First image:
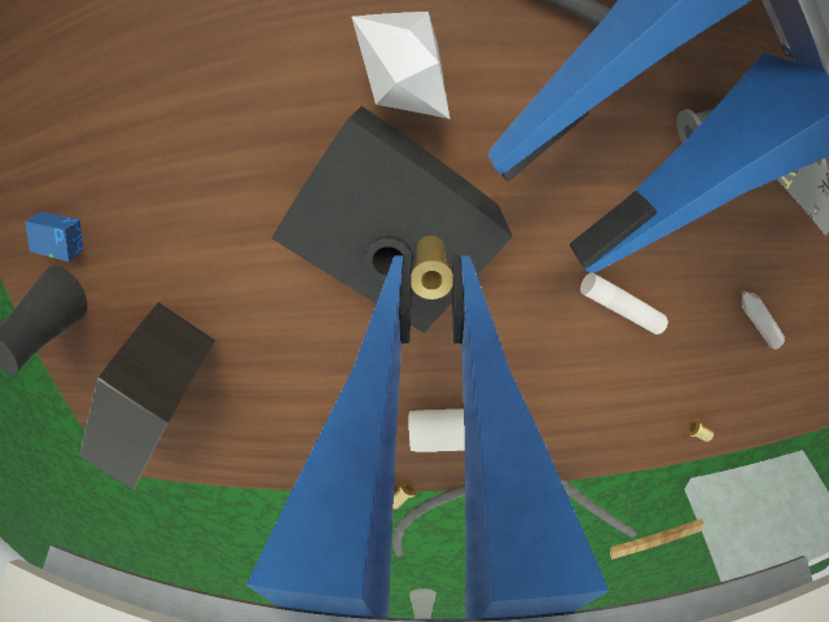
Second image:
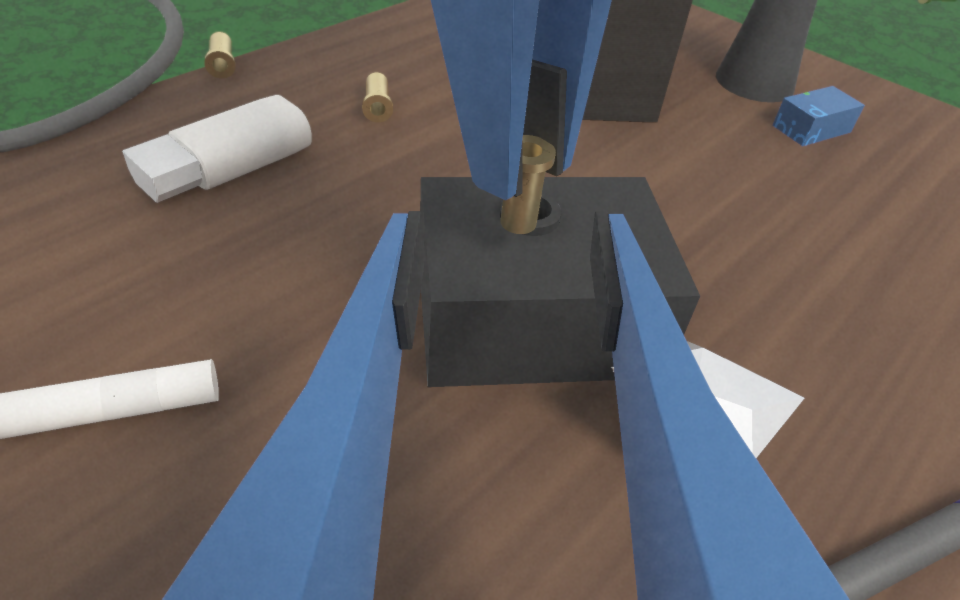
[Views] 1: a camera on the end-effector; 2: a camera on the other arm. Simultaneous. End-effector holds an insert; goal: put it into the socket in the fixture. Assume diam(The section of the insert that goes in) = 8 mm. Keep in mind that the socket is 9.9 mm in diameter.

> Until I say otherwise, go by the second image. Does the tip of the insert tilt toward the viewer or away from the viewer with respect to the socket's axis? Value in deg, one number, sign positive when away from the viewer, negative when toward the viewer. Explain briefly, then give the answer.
If it were straight, the insert would be seen about 52° from end-on
It's seen about 52° from end-on
Its back end leans 52 - 52 = 0°
Final answer: 0
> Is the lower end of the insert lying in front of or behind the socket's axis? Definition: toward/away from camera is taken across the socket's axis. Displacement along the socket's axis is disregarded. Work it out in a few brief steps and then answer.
The second image: tip at (518, 222), socket at (531, 207)
The first image: tip at (430, 248), socket at (388, 261)
Let g be the gap along the axis, d the offset away from the second image's camera, and s the offset to the right in the second image
s ≈ -2.4 mm
In the second image it looks -3.7 mm out along the axis: 0.8 g + 0.6 d + 0.01 s = -3.7
In the first image it looks 11.2 mm across the axis (right is positive): -0.66 d - 0.75 s = 11.2
Solving: g = 6.1 mm, d = -14.2 mm
Final answer: In front
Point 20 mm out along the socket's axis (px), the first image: (383, 295)
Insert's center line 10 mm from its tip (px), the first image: (431, 264)
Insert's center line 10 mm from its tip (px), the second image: (523, 185)
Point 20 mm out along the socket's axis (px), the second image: (543, 134)
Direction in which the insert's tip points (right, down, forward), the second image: [-0.08, 0.71, 0.70]
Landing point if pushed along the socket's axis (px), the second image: (515, 243)
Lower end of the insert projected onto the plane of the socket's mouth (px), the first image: (430, 240)
